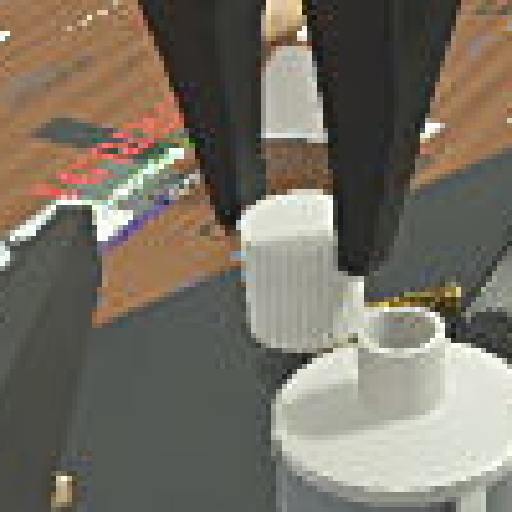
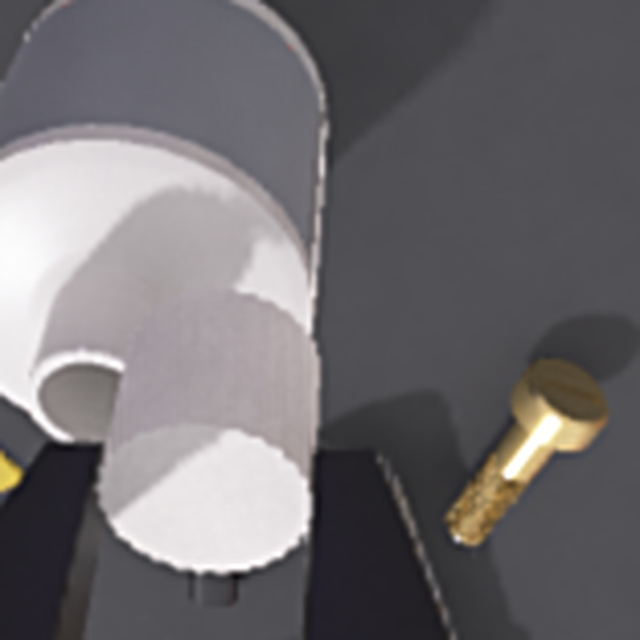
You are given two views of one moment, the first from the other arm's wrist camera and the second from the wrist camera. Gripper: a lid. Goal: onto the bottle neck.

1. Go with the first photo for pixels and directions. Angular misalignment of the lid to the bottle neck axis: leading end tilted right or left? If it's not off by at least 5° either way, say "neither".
neither
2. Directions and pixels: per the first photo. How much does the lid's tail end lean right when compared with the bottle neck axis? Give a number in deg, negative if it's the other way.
-2
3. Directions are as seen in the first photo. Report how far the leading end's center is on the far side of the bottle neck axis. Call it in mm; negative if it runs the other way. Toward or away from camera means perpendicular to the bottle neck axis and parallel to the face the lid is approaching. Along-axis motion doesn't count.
4.0
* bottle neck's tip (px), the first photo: (400, 329)
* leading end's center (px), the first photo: (307, 318)
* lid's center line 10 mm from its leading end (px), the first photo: (302, 269)
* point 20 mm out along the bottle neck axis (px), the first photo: (396, 225)
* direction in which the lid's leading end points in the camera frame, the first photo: [0.04, 0.86, 0.51]
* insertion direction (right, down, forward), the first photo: [0.01, 0.87, 0.49]
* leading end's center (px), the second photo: (223, 364)
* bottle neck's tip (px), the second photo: (94, 404)
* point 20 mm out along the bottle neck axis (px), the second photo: (61, 549)
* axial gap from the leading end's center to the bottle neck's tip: 0.5 mm
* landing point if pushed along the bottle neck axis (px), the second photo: (223, 360)
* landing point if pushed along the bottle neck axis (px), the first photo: (307, 321)
